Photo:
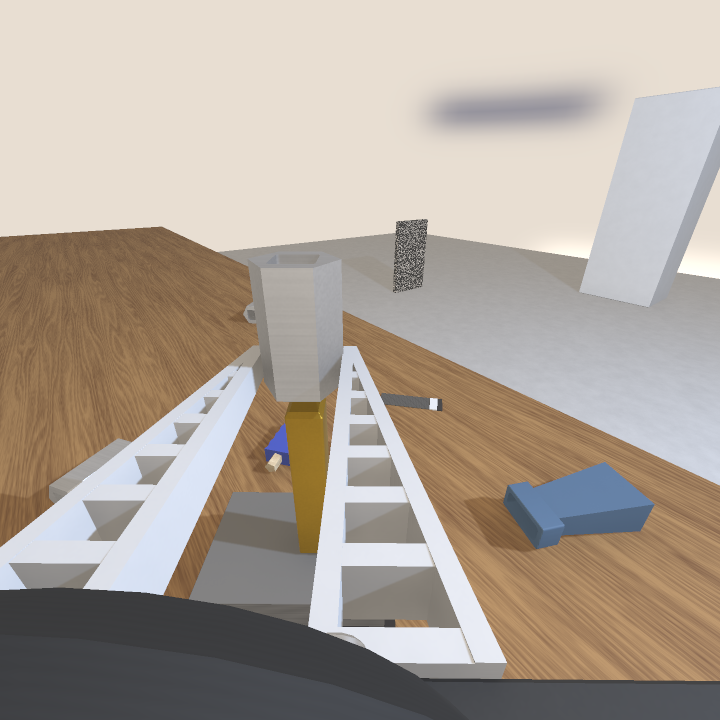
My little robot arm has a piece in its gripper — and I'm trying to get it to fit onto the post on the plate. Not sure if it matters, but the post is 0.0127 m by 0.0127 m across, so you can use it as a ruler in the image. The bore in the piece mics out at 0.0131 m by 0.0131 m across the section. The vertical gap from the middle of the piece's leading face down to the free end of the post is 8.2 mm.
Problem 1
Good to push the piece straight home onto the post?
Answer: Yes. It's lined up and straight, so push it straight on.
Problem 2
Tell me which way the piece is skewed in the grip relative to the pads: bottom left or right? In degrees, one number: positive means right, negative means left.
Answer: 0
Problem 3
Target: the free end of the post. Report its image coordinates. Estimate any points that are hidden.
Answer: (305, 403)
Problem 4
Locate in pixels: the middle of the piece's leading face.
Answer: (304, 383)
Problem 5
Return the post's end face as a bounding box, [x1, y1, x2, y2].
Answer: [287, 395, 322, 413]
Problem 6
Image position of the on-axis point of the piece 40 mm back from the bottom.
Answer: (294, 259)
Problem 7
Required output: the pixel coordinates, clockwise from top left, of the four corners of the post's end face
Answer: (293, 395), (322, 395), (319, 413), (287, 412)
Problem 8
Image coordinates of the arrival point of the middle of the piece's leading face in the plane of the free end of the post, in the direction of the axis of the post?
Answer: (305, 403)
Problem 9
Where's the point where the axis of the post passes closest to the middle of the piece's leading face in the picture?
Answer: (304, 383)
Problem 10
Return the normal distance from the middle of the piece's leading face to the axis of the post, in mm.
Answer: 0.0 mm
